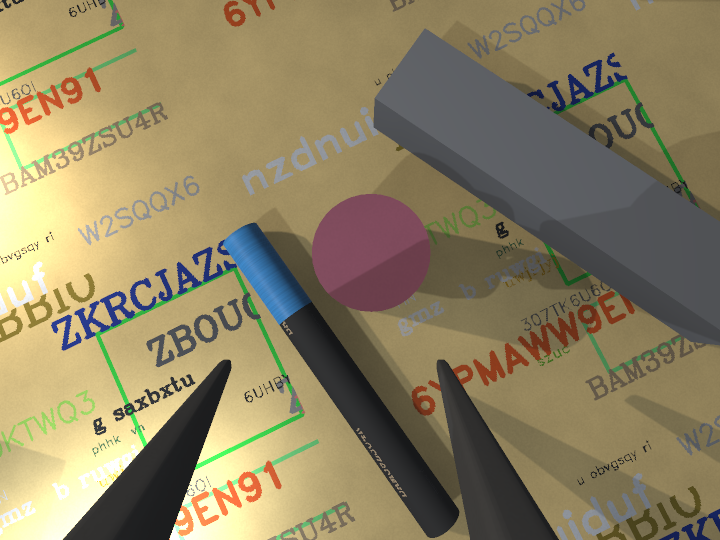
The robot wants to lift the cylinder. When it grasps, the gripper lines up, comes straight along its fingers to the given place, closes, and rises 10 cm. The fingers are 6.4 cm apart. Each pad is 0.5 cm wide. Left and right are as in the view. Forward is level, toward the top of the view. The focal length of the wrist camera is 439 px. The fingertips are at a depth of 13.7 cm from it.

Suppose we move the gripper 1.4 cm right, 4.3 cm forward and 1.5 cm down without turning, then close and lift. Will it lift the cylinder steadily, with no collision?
Yes

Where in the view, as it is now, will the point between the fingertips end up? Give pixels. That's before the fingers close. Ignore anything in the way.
[377, 234]
